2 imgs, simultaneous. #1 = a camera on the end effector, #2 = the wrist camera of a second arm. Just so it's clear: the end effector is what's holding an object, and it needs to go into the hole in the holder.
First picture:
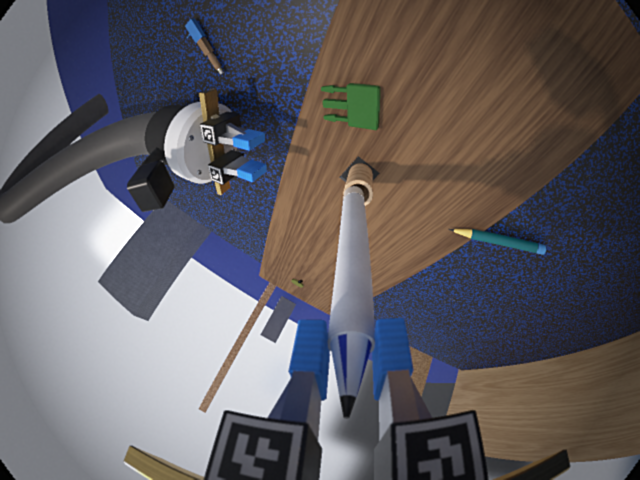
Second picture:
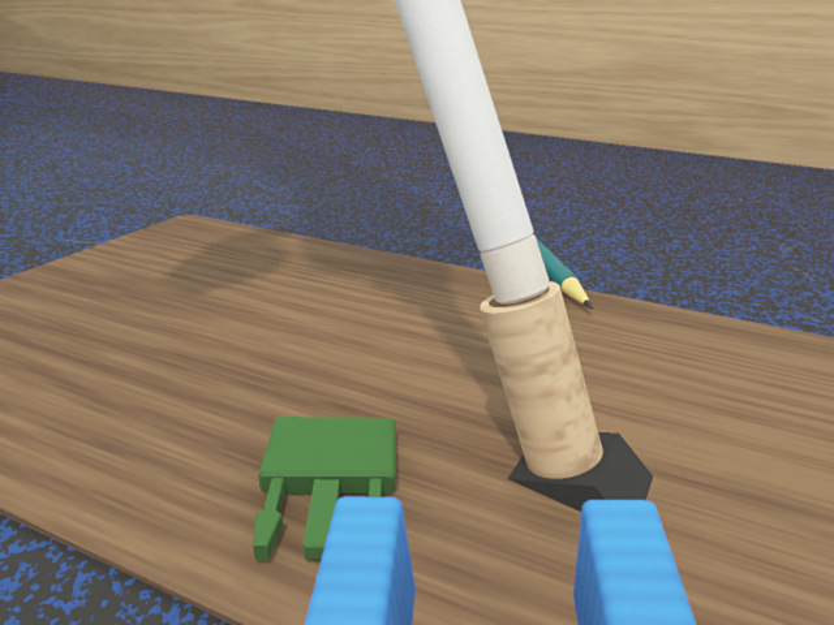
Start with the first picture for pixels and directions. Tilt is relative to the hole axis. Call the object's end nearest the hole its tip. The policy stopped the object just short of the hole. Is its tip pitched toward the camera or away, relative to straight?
Its tip is pitched away from the camera.
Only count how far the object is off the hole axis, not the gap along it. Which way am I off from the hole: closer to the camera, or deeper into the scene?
Deeper into the scene.
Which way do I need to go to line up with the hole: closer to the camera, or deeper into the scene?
Closer to the camera.
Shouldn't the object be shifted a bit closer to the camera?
Yes
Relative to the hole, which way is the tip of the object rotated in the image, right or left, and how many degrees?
Left, 4 degrees
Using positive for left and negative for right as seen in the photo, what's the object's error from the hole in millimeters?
+3.1 mm
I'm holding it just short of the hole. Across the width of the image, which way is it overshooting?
To the left.
